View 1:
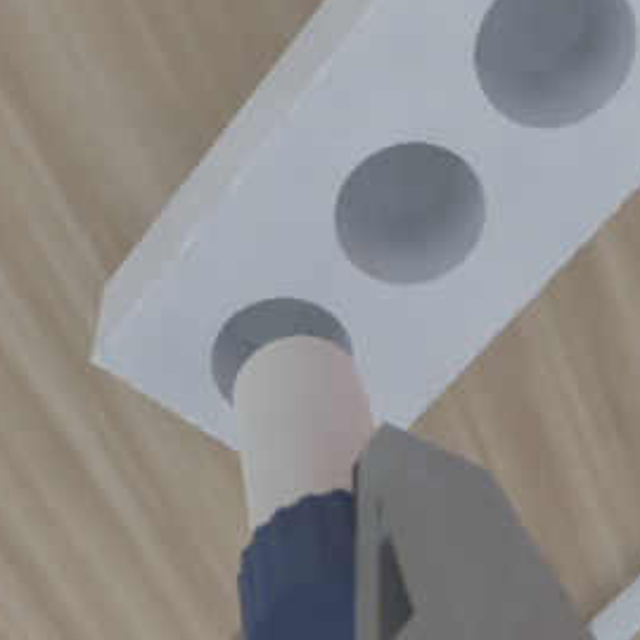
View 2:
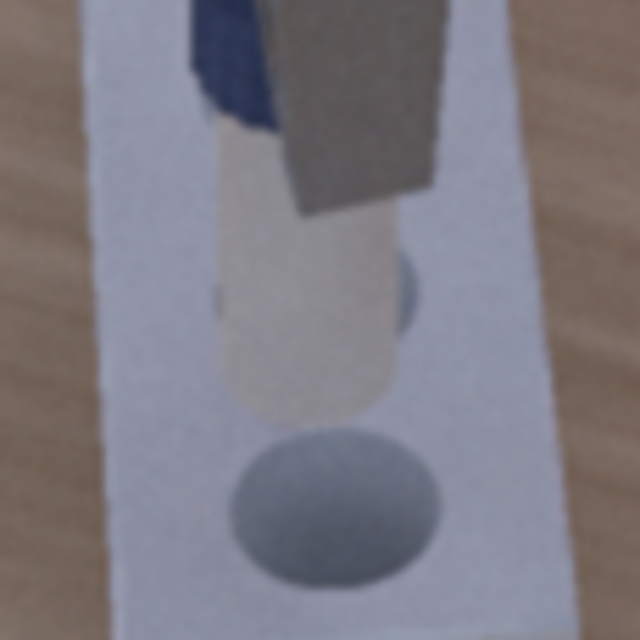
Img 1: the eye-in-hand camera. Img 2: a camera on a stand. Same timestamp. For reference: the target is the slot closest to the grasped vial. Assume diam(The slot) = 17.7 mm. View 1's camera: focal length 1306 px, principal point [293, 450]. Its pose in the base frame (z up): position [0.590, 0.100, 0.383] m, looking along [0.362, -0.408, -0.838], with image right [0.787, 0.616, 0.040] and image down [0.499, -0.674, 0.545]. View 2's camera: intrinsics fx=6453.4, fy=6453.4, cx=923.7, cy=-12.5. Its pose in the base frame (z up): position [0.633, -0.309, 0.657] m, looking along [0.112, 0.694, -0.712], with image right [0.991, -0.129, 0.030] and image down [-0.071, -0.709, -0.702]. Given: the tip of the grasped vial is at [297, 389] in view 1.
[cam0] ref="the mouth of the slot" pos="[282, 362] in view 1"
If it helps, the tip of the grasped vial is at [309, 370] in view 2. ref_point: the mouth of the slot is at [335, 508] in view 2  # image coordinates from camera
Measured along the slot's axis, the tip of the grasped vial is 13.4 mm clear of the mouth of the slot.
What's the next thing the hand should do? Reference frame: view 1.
Tilt the grasped vial's back end 4° to the left, pivoting on its tip. Move the grasped vial 1 mm to the left and 4 mm away from the viewer. Then guide it straight in.
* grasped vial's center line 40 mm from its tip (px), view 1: [345, 609]
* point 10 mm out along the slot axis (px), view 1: [285, 403]
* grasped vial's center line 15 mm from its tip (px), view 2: [308, 239]
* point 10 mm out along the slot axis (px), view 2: [331, 430]
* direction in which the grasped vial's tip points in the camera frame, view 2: [-0.06, 0.74, 0.67]
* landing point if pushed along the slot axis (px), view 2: [315, 475]
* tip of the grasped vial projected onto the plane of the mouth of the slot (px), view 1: [292, 334]

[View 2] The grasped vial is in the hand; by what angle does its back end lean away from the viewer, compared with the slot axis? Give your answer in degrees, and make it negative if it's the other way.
3

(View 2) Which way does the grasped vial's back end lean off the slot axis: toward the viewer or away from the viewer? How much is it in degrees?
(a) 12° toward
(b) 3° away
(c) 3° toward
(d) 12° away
b
